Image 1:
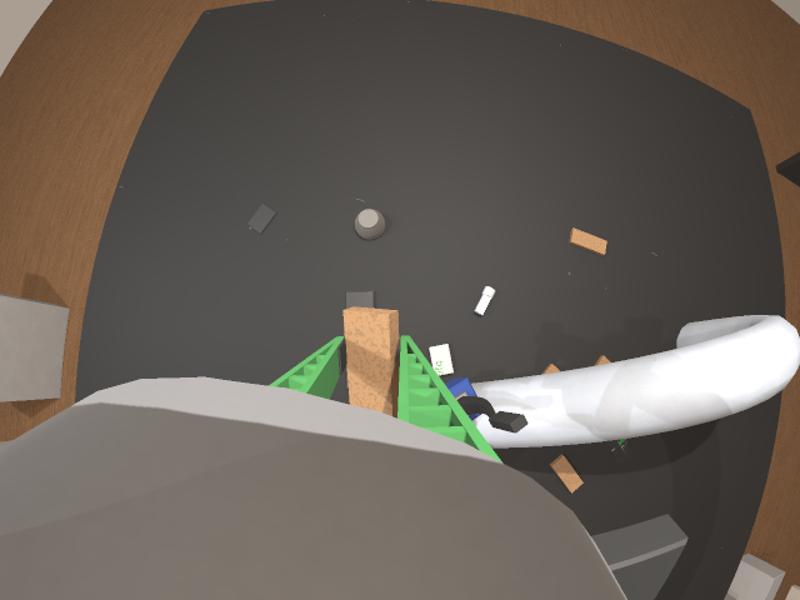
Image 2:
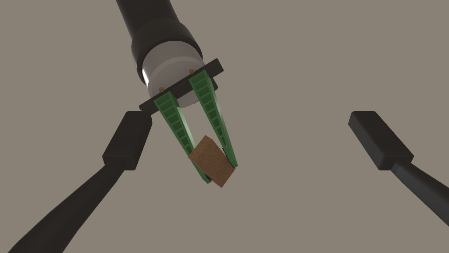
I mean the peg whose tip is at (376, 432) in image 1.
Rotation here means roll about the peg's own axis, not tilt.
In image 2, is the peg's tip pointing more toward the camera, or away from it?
Toward
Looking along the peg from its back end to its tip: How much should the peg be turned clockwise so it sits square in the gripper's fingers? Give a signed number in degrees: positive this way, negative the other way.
-26.8
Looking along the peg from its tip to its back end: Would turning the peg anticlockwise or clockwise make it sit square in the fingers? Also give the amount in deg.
26.8° clockwise
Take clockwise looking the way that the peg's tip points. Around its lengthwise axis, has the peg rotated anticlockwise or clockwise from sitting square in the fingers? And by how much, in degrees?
26.8° clockwise
